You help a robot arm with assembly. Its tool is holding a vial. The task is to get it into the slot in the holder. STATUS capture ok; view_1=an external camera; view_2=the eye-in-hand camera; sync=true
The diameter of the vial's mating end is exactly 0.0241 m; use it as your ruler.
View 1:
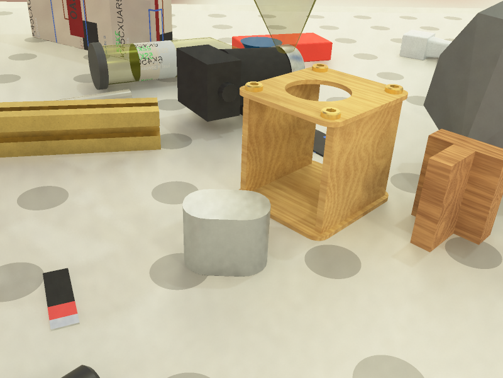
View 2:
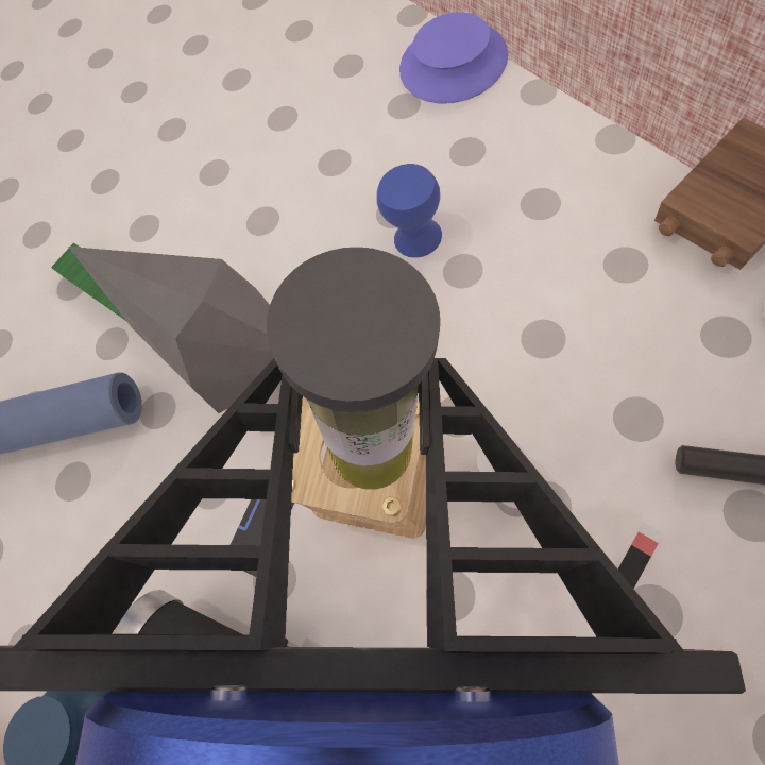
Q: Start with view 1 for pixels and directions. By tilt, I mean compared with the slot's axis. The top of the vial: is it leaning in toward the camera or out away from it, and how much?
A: In toward the camera, 10 degrees
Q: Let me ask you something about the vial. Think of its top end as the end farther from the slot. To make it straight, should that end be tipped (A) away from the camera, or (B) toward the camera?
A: A
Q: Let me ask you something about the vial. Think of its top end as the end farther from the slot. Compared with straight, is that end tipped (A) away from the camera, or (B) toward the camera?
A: B
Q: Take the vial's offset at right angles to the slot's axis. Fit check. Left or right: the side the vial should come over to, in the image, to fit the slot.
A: Right
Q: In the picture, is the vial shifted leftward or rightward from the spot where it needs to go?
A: It's shifted leftward.
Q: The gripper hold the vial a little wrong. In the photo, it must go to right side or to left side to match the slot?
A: Right side
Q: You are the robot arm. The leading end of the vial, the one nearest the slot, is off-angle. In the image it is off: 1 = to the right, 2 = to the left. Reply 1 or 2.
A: 1
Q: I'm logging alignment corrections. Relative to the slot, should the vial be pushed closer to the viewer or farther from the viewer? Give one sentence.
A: It should be pushed farther from the viewer.
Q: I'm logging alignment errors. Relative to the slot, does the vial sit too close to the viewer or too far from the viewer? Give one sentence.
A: It sits too close to the viewer.
